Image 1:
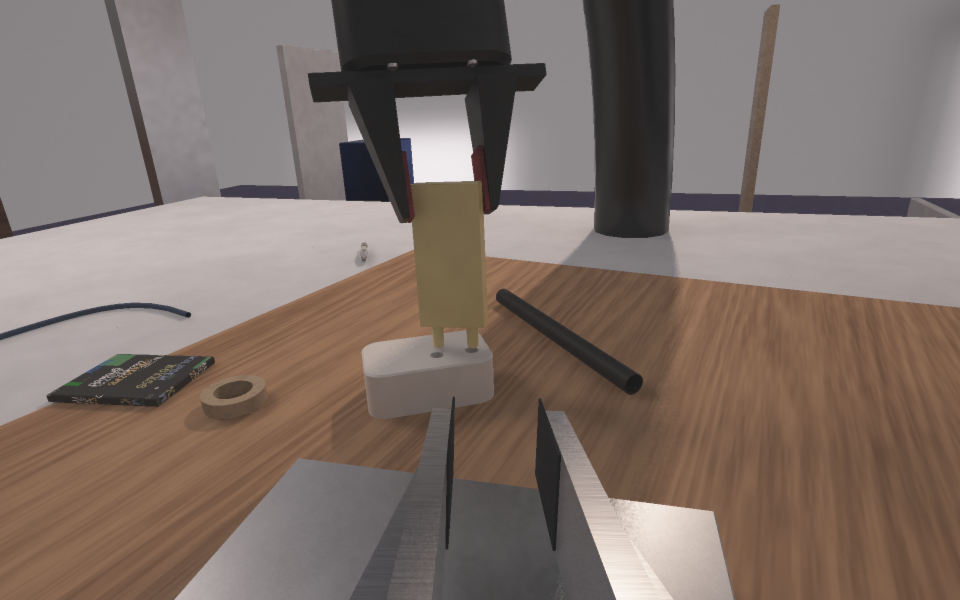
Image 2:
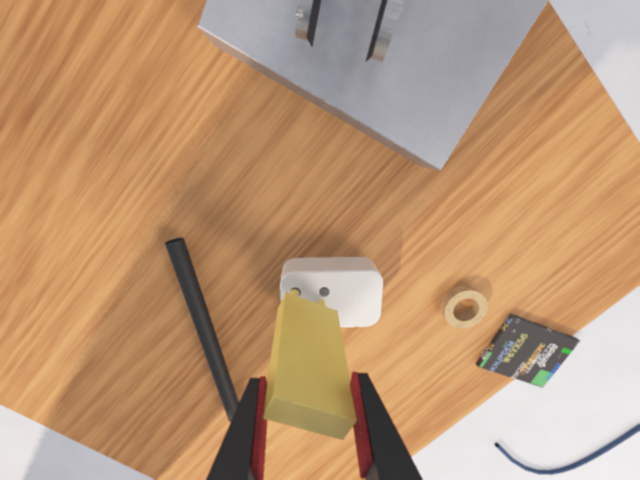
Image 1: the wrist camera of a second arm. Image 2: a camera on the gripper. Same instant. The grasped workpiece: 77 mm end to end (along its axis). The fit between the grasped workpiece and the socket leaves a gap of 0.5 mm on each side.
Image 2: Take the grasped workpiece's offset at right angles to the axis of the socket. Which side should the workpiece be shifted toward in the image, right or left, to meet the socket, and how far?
Right, 1.3 mm
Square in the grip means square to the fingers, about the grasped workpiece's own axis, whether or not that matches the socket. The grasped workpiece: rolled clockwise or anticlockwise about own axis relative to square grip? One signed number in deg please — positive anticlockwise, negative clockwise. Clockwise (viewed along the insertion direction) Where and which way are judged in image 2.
-24
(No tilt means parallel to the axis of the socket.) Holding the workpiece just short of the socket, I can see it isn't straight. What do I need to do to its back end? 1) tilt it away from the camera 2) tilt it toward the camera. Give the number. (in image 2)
2
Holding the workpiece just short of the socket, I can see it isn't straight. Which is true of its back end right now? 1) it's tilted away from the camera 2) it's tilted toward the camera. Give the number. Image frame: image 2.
1
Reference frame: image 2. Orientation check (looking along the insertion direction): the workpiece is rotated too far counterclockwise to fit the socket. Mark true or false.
False
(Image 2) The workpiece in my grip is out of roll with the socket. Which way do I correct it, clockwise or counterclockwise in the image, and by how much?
Counterclockwise, by 24°.
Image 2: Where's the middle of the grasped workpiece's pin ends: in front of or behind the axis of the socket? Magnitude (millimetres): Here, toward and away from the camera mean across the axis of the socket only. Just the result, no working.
Behind, 2.6 mm
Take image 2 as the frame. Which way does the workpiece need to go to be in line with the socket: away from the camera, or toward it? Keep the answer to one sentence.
It needs to go toward the camera.
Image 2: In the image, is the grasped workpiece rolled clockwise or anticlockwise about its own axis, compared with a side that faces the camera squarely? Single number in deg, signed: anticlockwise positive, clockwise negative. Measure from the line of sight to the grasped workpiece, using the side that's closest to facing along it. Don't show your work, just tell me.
-24
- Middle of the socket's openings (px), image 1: (454, 352)
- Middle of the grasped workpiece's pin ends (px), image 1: (455, 346)
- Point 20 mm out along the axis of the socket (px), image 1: (452, 313)
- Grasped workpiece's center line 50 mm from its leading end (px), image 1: (449, 243)
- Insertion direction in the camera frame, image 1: [0.04, 0.94, 0.35]
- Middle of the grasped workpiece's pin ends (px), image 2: (307, 297)
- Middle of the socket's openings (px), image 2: (309, 292)
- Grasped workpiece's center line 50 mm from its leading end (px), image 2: (308, 360)
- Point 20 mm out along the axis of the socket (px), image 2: (310, 310)
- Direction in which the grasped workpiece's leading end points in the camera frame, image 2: [-0.04, -0.37, 0.93]
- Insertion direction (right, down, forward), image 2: [-0.05, -0.32, 0.94]
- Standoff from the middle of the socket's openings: 1.8 mm
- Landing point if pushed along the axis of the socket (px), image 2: (307, 296)
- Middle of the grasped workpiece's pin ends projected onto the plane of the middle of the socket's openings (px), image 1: (456, 349)
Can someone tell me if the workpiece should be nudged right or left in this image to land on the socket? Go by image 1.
It should be nudged left.
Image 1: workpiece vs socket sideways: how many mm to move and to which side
0.7 mm, left
